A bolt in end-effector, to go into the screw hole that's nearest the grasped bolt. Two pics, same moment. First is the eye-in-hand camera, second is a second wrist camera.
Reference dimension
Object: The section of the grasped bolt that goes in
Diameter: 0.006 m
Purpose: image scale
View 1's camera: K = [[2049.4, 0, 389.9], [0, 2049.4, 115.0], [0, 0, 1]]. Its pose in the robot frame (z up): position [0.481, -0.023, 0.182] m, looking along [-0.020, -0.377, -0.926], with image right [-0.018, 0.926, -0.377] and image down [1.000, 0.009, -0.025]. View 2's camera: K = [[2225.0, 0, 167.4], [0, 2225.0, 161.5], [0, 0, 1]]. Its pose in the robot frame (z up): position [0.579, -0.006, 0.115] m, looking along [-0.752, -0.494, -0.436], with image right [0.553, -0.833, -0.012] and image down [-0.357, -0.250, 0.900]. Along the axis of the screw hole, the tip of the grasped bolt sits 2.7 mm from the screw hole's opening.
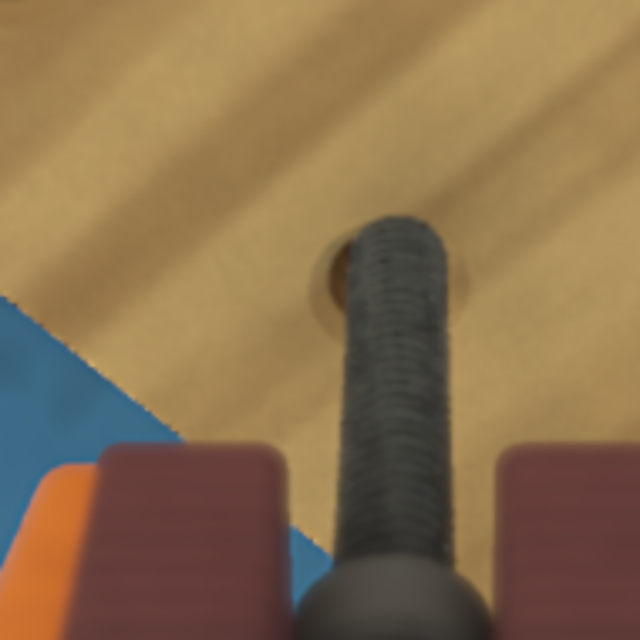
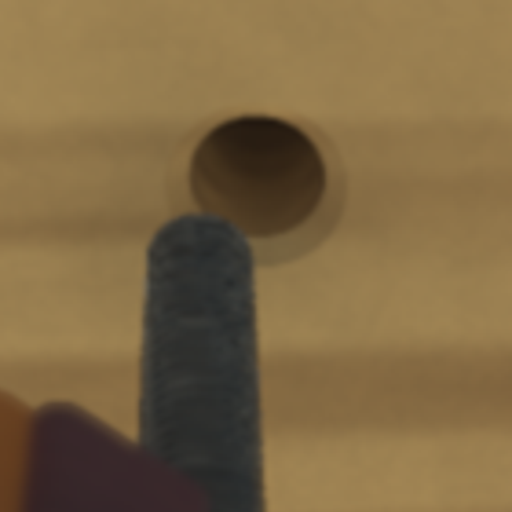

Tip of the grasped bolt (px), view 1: [398, 254]
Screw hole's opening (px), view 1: [389, 289]
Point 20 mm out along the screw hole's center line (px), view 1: [411, 492]
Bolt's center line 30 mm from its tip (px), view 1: [393, 592]
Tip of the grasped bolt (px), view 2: [199, 257]
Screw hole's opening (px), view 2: [256, 187]
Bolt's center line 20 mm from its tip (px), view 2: [200, 475]
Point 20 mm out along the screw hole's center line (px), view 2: [242, 375]
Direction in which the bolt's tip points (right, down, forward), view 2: [0.01, -0.47, 0.88]
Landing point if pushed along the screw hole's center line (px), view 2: [202, 234]
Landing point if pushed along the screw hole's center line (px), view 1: [395, 231]
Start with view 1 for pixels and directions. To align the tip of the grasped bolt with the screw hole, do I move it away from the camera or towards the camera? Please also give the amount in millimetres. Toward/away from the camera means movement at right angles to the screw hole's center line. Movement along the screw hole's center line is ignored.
Away, 4.2 mm
